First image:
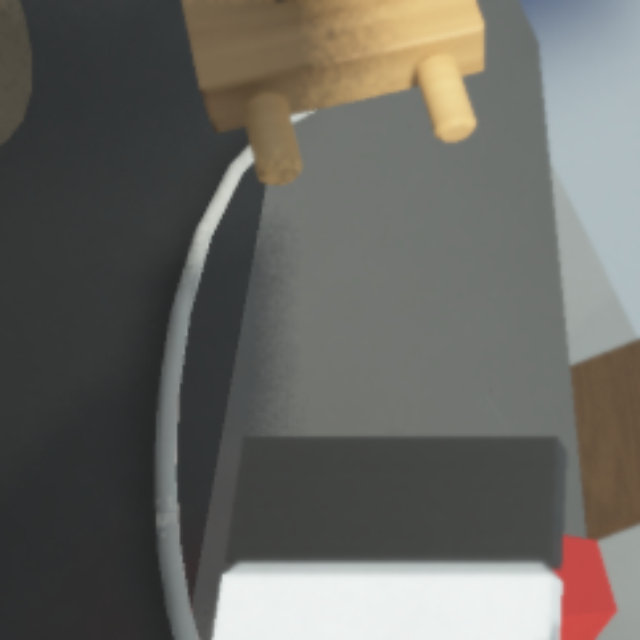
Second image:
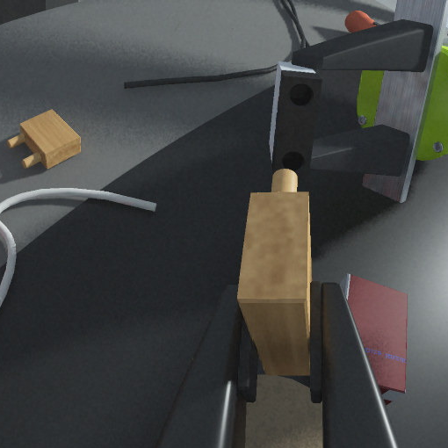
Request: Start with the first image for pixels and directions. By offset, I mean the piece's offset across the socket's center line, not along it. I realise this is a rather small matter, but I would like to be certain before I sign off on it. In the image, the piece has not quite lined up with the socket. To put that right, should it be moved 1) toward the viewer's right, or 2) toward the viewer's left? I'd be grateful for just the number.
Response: 1

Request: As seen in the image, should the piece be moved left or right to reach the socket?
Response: Right

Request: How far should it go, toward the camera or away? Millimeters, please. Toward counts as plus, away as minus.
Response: +6 mm

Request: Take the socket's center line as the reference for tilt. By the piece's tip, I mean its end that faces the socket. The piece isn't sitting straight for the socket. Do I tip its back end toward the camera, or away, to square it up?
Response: Toward

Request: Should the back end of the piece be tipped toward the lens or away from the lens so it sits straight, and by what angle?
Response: Toward the lens, 10°

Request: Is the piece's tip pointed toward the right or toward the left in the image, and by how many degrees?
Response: Toward the right, 19°

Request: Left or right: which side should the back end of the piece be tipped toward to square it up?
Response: Right

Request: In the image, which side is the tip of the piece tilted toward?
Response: Right
